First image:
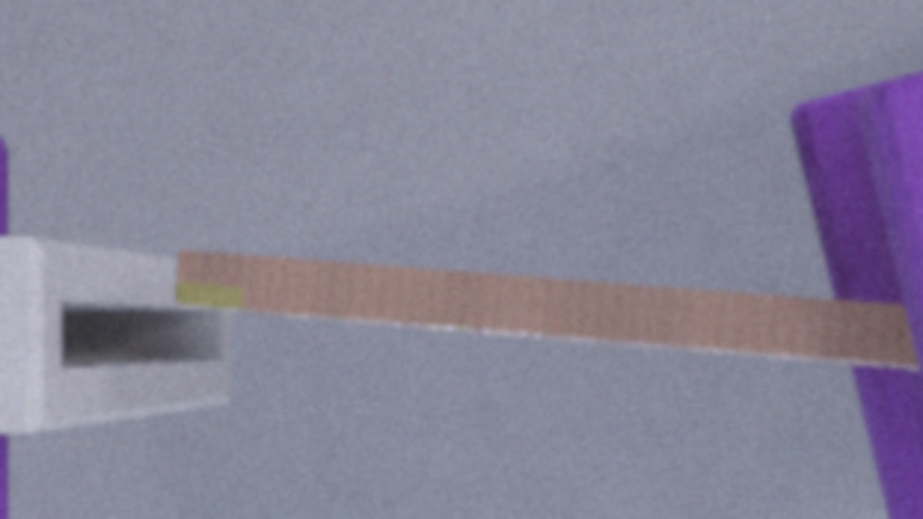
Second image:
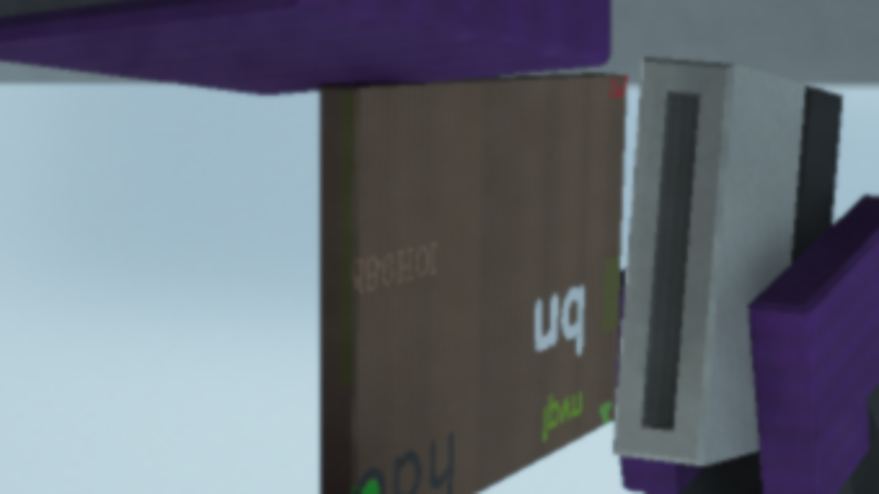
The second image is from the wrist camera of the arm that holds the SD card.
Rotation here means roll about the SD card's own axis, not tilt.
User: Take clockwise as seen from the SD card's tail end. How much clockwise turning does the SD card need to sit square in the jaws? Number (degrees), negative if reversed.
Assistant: -7
